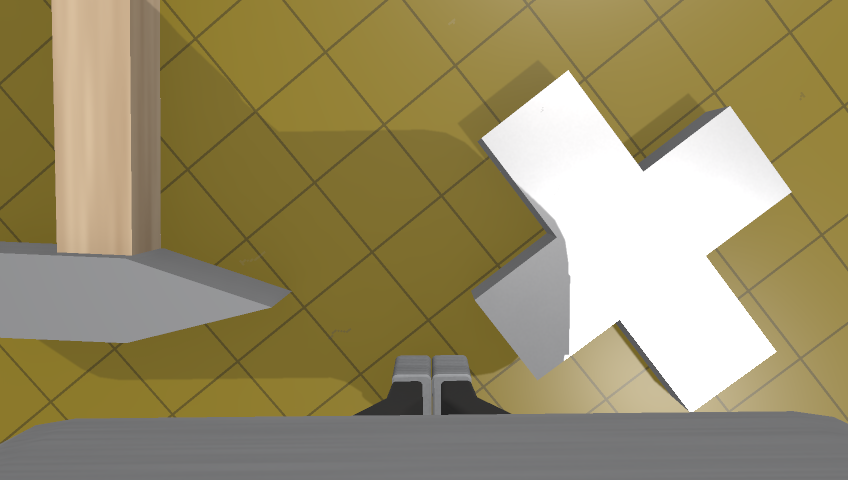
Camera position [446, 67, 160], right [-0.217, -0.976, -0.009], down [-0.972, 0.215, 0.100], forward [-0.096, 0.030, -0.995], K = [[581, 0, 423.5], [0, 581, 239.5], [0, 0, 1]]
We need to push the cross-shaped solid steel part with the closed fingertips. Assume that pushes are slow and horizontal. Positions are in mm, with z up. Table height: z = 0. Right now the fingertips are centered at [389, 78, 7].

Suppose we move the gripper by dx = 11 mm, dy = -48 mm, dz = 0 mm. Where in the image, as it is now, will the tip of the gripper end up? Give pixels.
[598, 320]

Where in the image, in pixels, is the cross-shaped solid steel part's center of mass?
[623, 243]

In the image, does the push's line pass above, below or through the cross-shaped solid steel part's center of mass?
Below it

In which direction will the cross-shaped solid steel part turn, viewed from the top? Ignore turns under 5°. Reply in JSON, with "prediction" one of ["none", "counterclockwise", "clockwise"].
{"prediction": "counterclockwise"}

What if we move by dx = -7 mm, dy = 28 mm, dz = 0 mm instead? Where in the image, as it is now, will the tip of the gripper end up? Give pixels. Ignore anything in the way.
[338, 441]

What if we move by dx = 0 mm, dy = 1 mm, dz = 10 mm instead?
[429, 411]
